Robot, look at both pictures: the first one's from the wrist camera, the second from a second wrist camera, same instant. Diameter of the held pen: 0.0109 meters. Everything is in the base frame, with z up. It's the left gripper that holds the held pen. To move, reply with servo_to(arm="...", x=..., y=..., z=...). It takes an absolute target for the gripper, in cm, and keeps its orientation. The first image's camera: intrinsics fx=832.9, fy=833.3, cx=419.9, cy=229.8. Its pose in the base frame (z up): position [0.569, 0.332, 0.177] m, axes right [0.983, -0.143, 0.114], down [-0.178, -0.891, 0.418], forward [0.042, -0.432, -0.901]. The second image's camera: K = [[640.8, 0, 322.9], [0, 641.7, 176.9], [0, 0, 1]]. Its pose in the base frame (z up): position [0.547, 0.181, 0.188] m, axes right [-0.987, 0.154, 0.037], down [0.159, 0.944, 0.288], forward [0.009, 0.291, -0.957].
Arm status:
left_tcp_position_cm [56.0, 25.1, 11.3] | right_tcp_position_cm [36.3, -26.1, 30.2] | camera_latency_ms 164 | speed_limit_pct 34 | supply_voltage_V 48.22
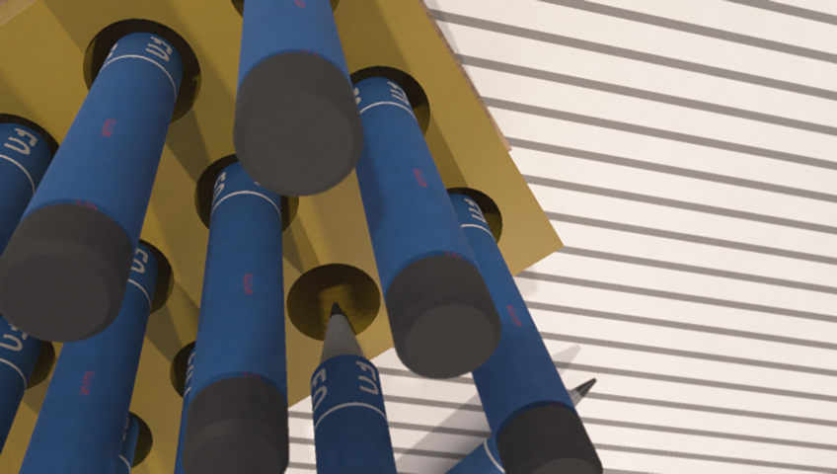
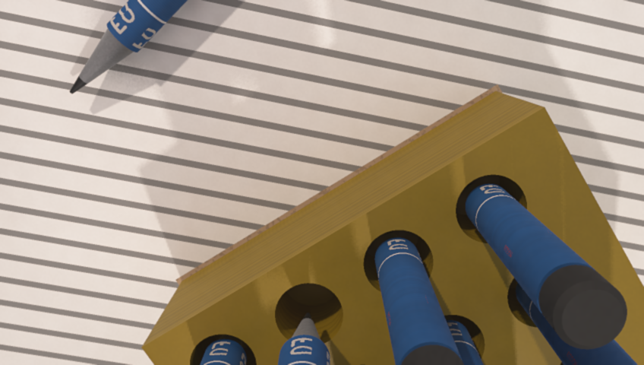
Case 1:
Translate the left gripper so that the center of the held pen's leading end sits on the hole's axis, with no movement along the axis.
servo_to(arm="left", x=56.0, y=25.1, z=11.3)
